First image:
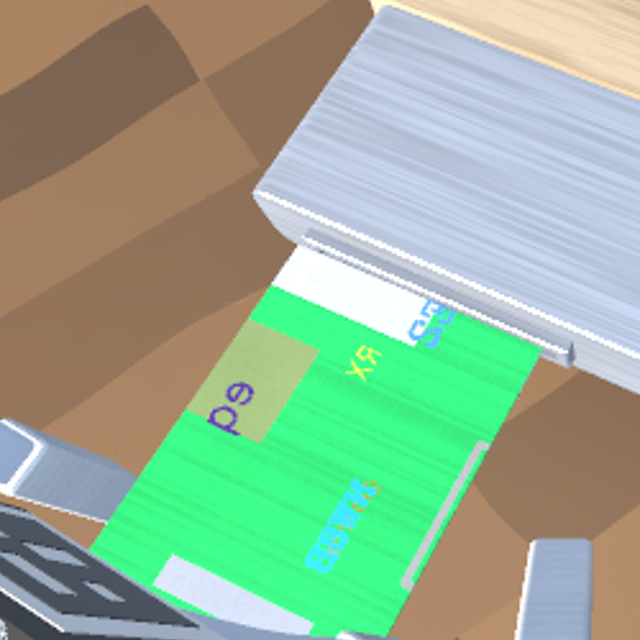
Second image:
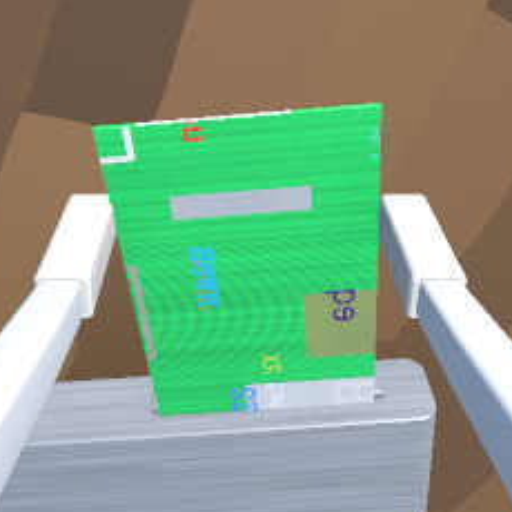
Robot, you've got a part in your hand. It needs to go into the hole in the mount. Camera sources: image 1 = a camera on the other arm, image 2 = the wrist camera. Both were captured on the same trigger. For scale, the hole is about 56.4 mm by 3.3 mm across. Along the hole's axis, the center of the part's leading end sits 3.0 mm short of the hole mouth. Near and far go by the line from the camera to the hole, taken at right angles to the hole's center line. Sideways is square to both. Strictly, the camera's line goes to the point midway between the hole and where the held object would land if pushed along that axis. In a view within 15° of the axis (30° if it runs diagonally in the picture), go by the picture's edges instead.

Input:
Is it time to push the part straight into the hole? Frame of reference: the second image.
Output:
Not yet. Swing the part's tail end 3° further from the camera, pivoting on its tip. Shift the part 9 mm further from the camera. Then push it straight in.
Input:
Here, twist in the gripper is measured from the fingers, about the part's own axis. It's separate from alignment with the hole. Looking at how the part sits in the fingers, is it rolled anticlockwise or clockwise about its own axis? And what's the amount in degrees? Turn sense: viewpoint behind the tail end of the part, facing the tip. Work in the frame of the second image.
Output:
0°
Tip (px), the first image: x=419, y=295
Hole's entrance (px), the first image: x=435, y=303
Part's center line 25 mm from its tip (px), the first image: x=353, y=403
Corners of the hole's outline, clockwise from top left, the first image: x=316, y=248, x=556, y=354, x=557, y=360, x=321, y=256
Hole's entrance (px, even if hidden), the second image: x=266, y=387
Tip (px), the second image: x=266, y=408
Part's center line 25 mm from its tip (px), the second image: x=259, y=340
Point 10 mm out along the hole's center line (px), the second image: x=264, y=360
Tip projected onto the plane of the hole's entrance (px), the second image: x=267, y=416
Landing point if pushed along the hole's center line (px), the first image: x=426, y=283
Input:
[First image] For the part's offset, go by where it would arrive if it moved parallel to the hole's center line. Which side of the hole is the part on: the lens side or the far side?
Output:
the lens side
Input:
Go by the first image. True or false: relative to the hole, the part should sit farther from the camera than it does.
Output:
True
